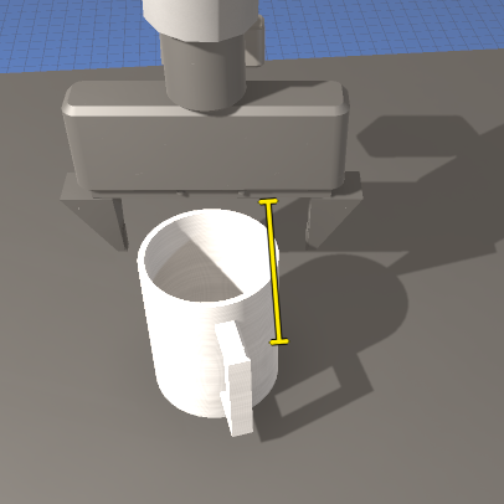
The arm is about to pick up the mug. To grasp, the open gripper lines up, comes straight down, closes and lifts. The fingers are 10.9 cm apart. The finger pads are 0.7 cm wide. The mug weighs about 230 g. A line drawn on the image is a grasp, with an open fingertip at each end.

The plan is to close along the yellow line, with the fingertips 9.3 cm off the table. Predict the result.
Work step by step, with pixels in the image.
Open fingertips: [268, 201] and [279, 341]
Way in: clear.
The fingers overlap it by 0.6 cm from their tips.
They meet a corner or a slope.
That's too steep for friction to hold.
Answer: It slips out as the fingers close.
